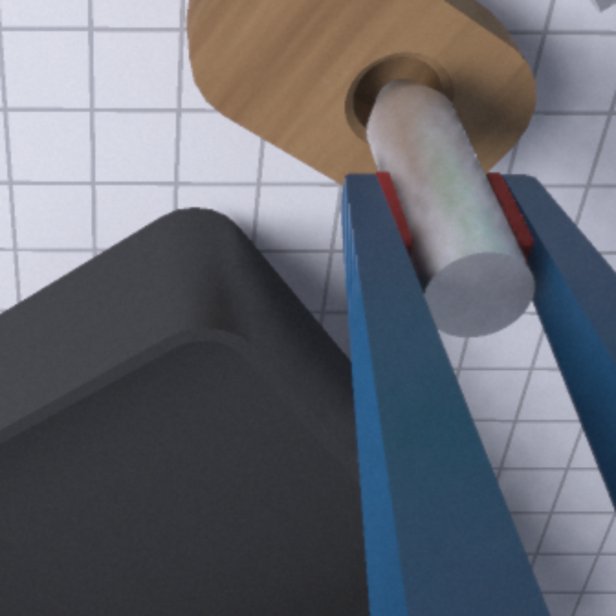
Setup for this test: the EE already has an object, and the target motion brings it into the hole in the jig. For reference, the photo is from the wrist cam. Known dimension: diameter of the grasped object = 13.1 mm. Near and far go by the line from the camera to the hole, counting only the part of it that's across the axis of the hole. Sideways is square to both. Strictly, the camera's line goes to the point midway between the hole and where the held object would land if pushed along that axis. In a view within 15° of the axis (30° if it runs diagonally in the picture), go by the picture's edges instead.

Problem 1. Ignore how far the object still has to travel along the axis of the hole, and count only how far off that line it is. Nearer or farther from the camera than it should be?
nearer
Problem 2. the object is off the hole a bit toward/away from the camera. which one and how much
toward, 0.8 mm
